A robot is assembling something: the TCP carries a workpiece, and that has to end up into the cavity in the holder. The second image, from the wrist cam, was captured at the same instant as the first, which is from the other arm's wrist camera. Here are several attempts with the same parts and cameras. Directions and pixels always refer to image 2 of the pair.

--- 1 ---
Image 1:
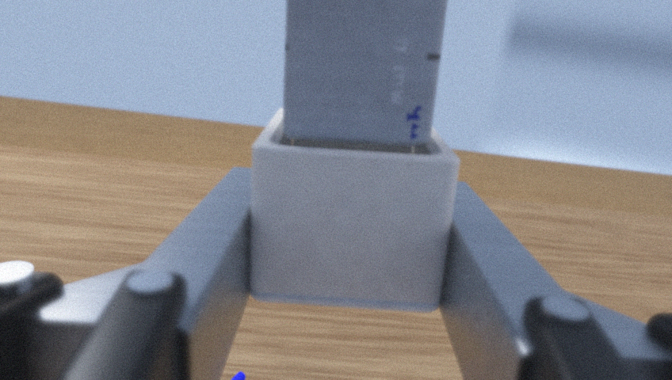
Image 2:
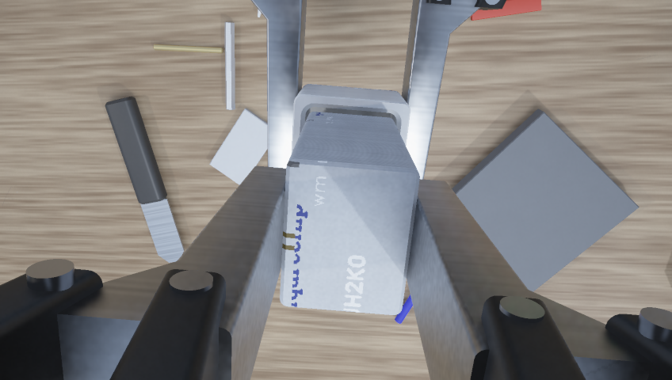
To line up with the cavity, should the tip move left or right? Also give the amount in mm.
0.0 mm
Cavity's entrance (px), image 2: [347, 165]
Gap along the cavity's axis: 0.6 mm

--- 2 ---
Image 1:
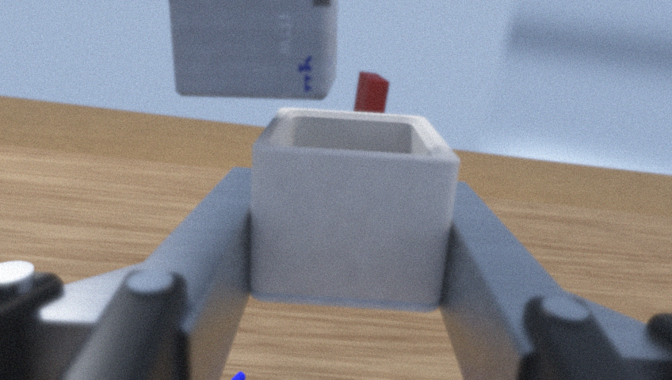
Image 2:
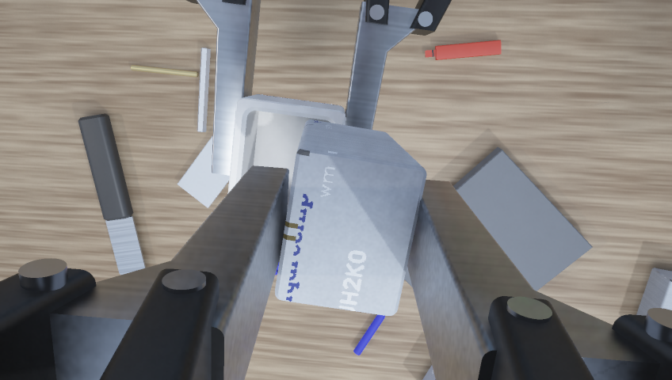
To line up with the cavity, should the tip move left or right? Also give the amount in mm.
Left, 17.1 mm
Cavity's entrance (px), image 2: [284, 168]
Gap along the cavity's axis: 7.0 mm

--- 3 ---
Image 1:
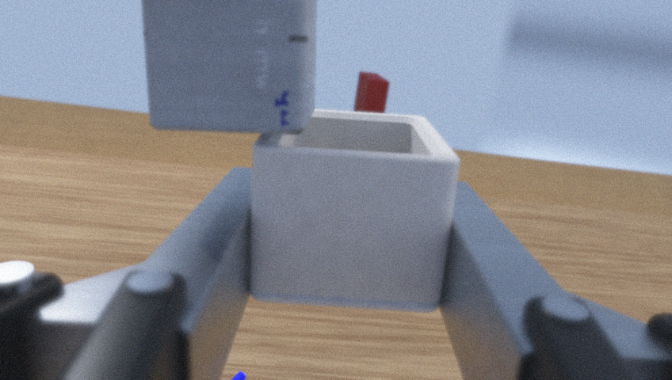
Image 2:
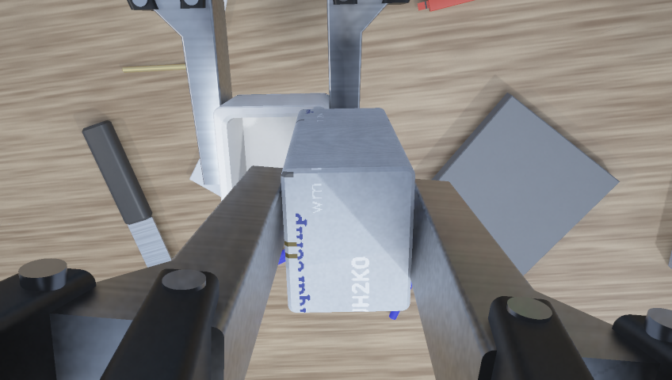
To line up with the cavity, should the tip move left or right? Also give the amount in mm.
Left, 18.8 mm
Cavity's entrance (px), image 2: [273, 172]
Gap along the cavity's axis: 1.2 mm
